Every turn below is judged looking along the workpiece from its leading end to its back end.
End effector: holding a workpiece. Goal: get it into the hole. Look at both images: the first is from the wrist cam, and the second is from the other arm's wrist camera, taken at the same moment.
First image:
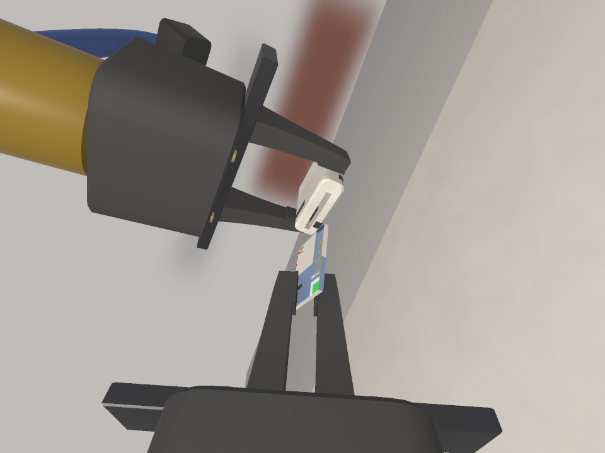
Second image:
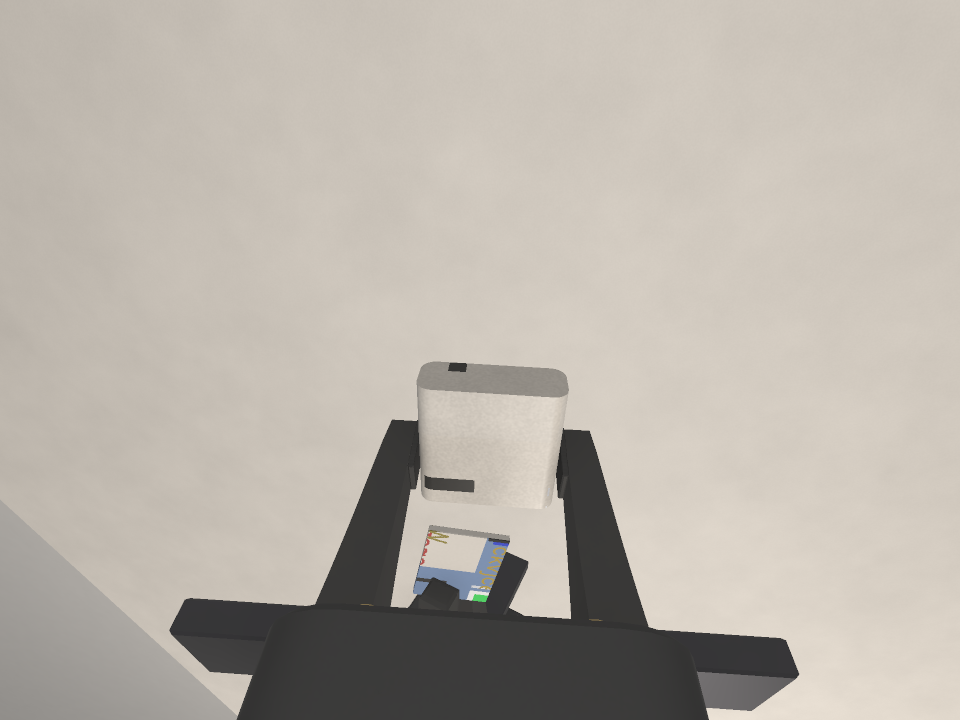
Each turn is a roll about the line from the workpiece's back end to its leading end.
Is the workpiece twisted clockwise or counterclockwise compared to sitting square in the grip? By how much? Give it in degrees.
Counterclockwise, 27°

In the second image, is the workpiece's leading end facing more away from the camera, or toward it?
Toward
